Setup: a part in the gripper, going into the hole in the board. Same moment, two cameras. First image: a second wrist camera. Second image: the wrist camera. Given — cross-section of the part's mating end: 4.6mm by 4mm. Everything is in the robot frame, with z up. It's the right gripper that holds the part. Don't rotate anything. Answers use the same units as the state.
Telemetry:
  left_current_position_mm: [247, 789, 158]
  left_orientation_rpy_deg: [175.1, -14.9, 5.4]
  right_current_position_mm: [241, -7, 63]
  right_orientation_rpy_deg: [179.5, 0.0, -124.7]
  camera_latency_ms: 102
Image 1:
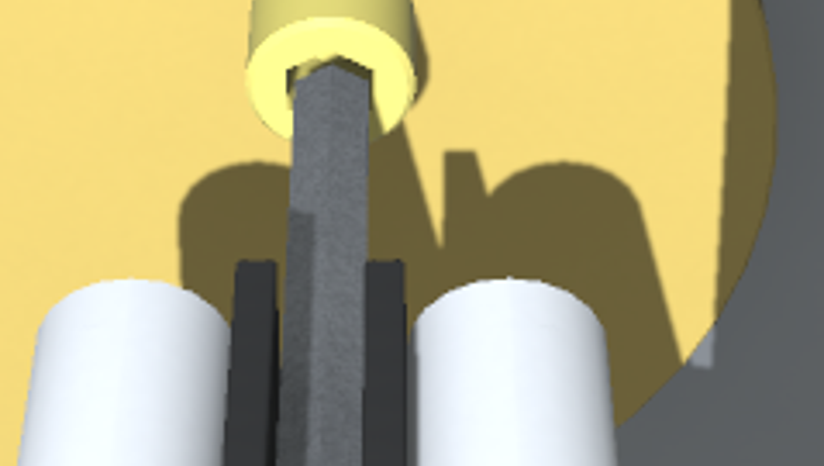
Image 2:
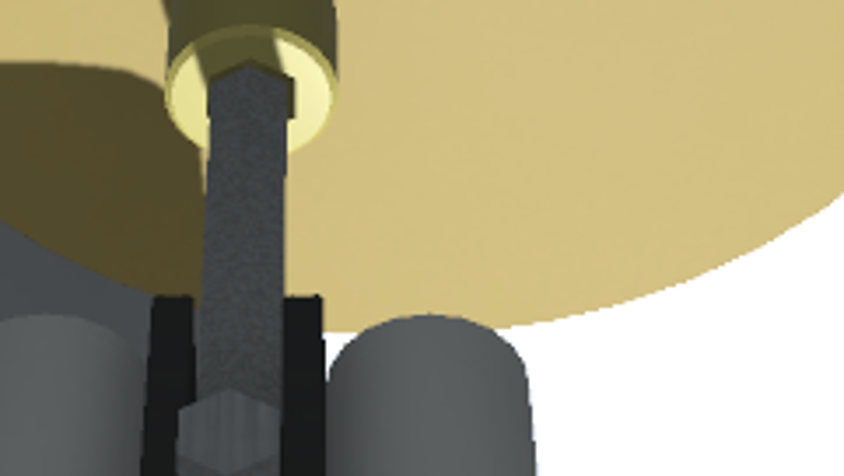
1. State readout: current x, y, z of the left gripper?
[247, 789, 158]
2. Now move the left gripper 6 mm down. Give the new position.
[247, 789, 152]
